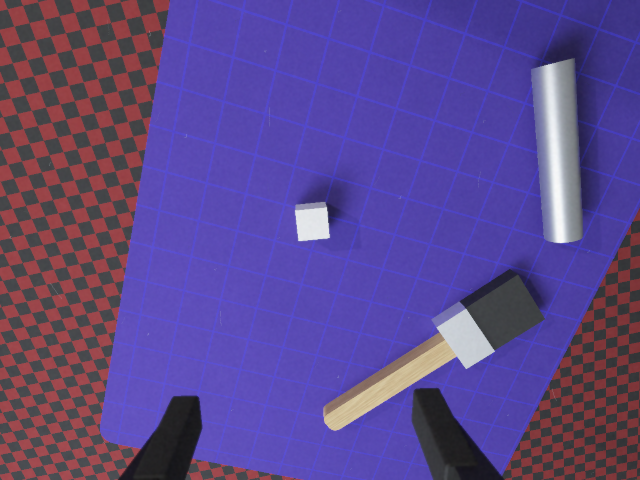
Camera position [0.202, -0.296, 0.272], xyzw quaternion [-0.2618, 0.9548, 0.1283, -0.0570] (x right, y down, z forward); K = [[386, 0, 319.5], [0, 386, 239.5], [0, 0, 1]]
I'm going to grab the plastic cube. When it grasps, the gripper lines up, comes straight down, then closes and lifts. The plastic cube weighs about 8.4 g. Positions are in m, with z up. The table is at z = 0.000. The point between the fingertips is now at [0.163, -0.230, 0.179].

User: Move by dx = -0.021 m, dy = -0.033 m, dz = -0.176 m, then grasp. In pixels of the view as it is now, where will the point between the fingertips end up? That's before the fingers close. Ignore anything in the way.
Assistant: [353, 215]

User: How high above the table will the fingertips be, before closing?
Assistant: 0.003 m

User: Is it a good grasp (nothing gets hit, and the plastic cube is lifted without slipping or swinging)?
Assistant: No.

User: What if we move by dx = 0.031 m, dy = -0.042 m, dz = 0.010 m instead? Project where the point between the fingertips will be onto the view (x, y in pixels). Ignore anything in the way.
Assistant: [284, 246]

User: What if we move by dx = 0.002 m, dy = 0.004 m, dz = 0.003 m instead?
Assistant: [294, 422]

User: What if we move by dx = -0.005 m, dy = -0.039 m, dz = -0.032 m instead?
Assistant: [375, 266]

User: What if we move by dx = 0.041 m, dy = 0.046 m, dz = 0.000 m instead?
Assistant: [105, 465]

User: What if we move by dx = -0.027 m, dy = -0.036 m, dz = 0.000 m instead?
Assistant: [457, 351]

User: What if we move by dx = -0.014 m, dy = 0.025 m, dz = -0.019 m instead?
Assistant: [305, 437]

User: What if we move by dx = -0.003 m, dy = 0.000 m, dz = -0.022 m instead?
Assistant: [315, 368]

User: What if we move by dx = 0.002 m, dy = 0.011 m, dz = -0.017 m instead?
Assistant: [286, 394]
